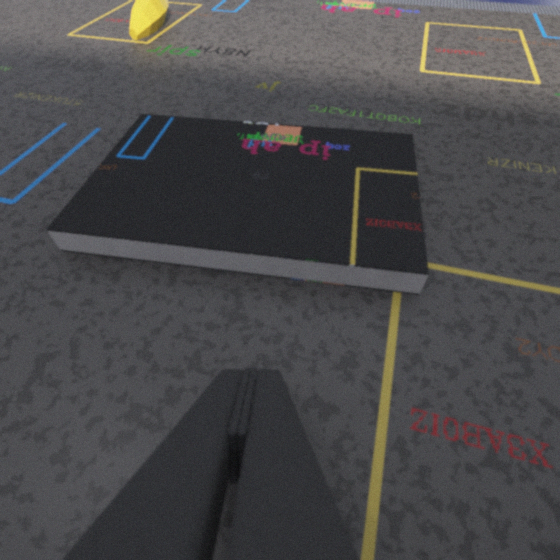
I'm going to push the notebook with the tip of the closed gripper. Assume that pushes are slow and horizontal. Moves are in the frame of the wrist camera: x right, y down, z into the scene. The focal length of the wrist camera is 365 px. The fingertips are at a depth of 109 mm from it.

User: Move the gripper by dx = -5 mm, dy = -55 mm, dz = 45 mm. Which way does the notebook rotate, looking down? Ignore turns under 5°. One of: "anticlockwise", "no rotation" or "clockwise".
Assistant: no rotation
